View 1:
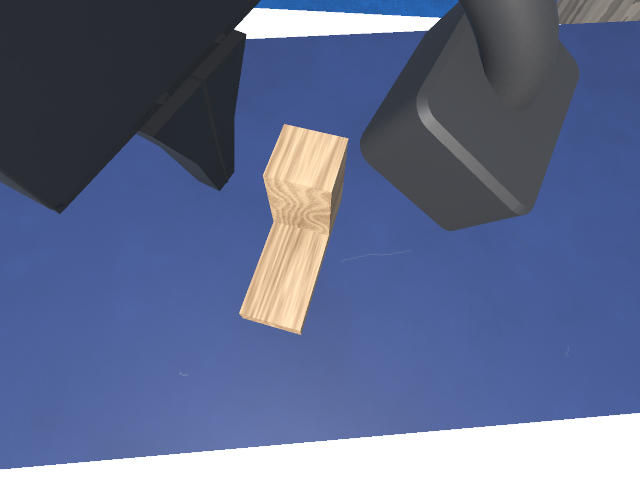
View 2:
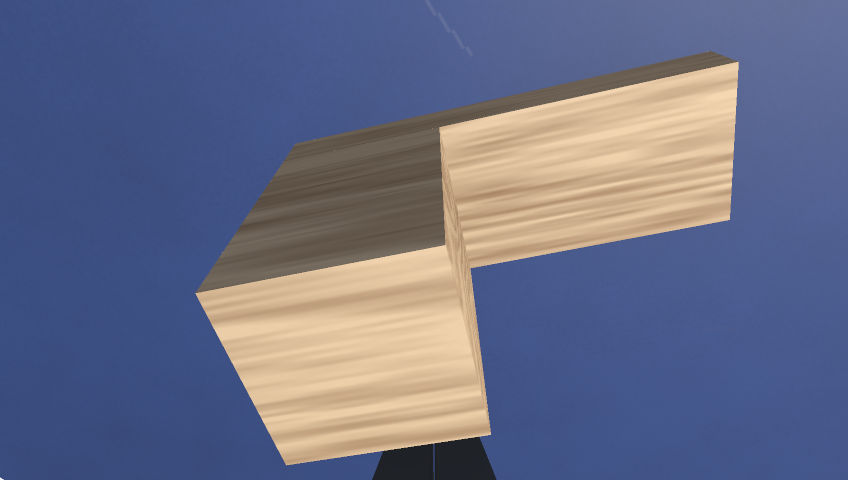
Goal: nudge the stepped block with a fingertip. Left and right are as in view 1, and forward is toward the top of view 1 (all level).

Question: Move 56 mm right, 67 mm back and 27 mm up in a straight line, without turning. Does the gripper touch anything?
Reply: Yes.
